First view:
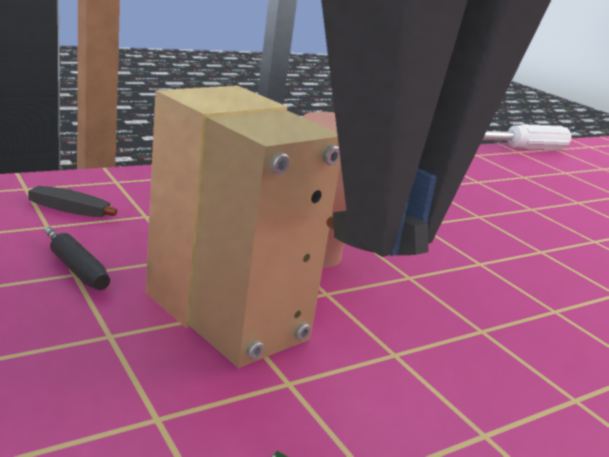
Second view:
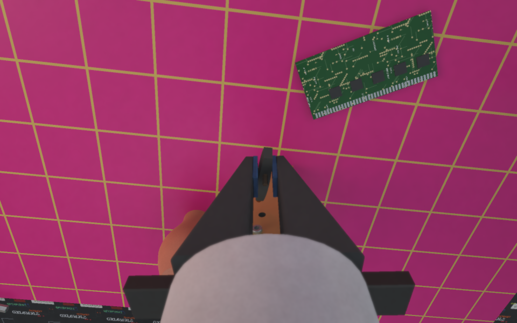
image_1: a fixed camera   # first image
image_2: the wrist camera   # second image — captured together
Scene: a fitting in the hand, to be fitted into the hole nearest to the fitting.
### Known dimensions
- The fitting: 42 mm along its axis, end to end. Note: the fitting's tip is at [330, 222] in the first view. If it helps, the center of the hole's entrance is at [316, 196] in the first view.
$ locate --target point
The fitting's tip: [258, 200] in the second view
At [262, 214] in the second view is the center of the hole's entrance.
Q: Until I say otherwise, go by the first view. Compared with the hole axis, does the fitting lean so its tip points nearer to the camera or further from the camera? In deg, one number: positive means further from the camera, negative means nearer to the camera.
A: 19

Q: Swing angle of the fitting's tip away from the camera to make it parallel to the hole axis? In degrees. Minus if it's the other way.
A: -19
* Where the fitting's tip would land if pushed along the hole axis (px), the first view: [317, 214]
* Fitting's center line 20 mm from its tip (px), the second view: [262, 179]
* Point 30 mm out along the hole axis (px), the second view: [258, 172]
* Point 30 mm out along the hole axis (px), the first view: [388, 234]
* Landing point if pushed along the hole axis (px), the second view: [259, 208]
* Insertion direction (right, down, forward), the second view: [0.07, 0.87, 0.49]

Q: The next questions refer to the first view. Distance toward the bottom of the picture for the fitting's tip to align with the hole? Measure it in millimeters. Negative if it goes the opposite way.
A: -4.9

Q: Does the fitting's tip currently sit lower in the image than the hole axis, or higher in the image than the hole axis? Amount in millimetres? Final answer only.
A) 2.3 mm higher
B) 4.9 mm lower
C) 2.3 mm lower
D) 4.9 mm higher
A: B

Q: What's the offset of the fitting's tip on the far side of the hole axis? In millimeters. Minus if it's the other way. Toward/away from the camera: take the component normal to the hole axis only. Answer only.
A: 4.6

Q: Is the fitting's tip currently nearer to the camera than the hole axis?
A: No
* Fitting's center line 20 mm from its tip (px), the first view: [369, 229]

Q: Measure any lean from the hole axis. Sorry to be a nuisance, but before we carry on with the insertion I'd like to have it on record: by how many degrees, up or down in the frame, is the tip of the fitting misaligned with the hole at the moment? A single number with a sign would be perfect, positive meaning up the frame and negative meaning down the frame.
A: -11°

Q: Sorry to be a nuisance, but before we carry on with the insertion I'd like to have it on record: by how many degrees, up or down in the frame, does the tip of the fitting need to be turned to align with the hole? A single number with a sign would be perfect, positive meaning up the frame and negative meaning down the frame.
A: +11°

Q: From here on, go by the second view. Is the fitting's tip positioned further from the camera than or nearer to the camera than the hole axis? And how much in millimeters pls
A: 6.6 mm further

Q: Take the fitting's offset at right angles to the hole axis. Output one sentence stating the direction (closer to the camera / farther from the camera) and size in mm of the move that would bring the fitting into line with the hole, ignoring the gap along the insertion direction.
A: Move it 6.6 mm closer to the camera.
